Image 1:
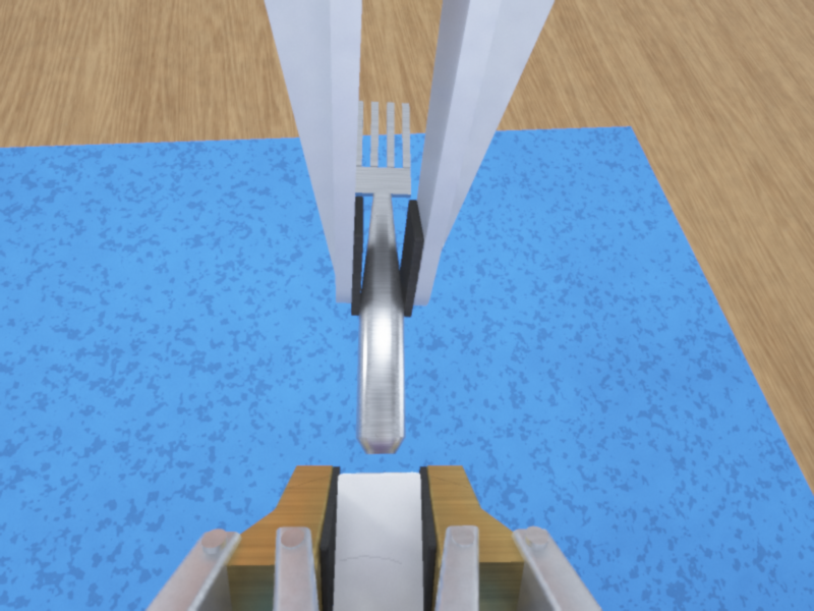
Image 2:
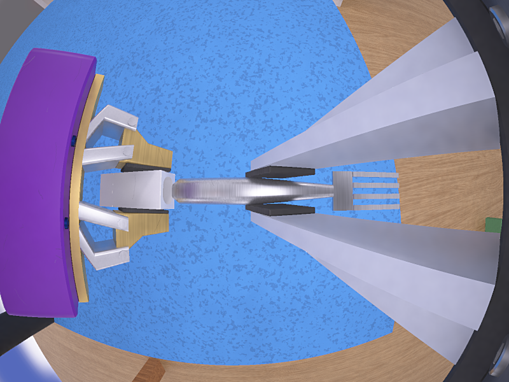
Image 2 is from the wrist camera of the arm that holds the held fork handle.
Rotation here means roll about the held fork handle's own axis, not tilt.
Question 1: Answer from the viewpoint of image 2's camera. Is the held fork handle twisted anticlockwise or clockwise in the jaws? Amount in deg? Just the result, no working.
3.2° clockwise
